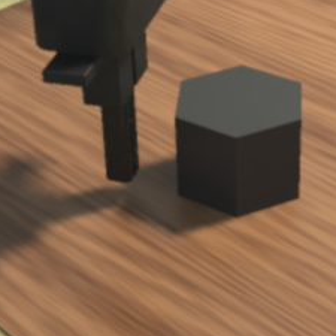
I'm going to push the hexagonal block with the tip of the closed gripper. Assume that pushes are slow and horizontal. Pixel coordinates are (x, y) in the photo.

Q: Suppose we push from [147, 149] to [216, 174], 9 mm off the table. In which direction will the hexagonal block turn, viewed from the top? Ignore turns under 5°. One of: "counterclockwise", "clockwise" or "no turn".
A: counterclockwise
